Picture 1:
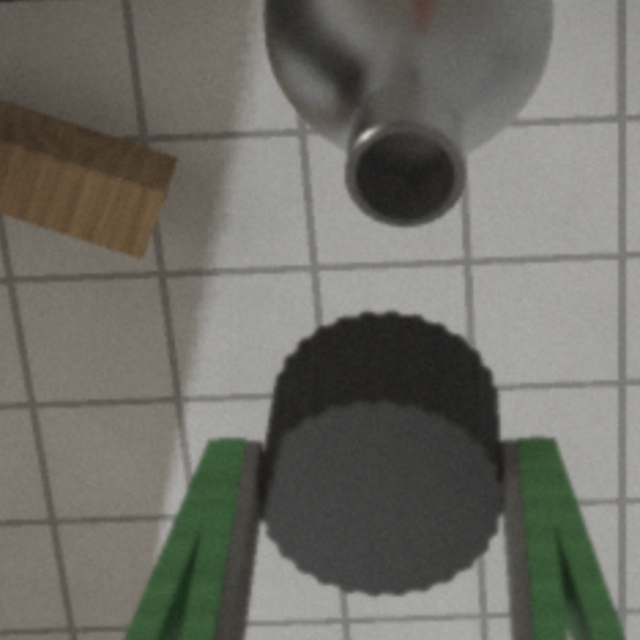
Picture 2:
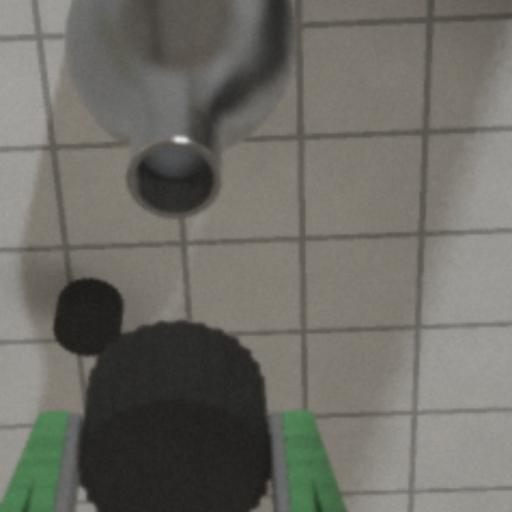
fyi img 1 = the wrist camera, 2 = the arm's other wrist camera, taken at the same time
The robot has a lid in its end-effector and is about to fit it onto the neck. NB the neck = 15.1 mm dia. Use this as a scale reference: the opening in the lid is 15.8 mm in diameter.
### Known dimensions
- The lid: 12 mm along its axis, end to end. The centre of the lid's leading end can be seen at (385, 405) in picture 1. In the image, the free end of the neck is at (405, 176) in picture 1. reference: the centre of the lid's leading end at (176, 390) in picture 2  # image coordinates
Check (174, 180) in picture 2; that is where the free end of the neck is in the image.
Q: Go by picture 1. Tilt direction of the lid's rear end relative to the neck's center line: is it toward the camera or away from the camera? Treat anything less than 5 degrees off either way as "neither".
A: neither
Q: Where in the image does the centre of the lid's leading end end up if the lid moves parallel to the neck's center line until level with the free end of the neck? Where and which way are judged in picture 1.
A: (394, 170)
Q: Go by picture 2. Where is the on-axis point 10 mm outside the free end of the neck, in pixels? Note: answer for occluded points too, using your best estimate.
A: (172, 218)
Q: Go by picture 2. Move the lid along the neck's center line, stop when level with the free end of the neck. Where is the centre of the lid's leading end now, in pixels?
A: (183, 184)
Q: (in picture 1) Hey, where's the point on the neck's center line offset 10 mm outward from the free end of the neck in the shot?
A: (404, 220)
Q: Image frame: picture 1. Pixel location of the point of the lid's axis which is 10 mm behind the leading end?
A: (381, 481)
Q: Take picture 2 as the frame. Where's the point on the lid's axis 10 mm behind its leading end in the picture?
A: (175, 455)
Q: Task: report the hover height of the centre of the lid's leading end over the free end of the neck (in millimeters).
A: 43.5 mm
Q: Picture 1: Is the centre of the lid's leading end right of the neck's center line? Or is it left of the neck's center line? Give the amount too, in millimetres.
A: Left, 1.4 mm
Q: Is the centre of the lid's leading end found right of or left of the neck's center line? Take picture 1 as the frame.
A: Left
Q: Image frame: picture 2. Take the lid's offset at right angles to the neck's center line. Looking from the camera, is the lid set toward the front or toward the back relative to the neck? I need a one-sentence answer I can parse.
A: It is set toward the back.
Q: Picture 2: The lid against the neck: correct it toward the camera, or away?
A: toward the camera
